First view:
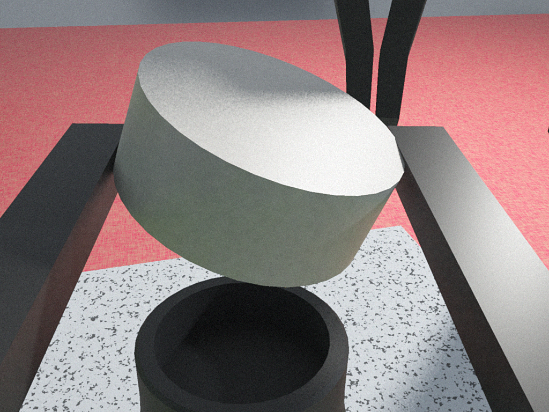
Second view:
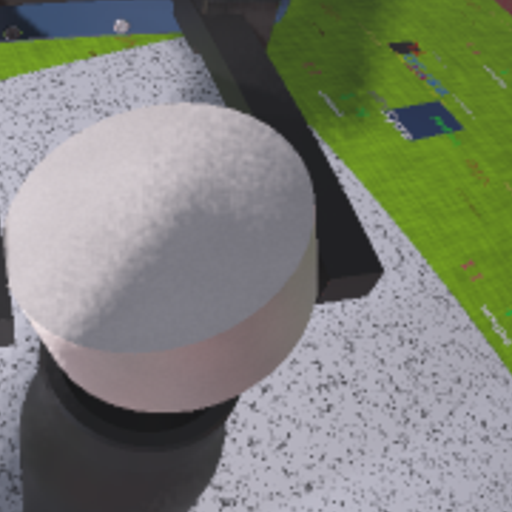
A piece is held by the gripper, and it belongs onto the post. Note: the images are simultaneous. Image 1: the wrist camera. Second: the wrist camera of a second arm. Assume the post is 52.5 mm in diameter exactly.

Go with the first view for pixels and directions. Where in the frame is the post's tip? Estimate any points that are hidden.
(242, 335)
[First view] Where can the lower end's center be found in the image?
(241, 195)
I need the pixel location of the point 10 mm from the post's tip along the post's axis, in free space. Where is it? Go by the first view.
(242, 303)
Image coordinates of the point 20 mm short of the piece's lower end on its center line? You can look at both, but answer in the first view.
(273, 119)
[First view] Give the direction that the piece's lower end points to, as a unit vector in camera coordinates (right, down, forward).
[-0.35, 0.77, 0.53]
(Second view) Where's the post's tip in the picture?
(145, 352)
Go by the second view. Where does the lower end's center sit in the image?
(175, 283)
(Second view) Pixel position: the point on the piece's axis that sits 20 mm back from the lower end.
(154, 219)
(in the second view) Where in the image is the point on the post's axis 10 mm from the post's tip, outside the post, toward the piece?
(151, 331)
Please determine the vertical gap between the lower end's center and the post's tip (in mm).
37 mm
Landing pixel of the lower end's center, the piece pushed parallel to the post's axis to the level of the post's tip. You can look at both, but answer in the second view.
(149, 368)
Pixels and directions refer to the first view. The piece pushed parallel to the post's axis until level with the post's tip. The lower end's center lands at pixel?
(242, 323)
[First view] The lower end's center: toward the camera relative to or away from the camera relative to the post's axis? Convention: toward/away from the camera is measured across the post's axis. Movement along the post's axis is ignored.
away
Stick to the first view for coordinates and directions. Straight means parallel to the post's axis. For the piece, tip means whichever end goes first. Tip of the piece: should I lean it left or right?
Right.
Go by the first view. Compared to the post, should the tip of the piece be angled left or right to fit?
Right.
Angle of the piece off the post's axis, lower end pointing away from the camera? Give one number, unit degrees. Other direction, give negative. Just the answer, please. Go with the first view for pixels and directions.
+6
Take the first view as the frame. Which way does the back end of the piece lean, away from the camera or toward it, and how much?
Toward the camera, 6 degrees.
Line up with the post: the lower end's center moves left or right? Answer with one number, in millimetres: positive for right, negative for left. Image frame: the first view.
0
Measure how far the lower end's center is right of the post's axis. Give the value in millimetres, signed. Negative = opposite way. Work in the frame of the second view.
+2
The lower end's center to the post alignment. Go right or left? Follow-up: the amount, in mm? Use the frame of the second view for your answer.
left, 2 mm
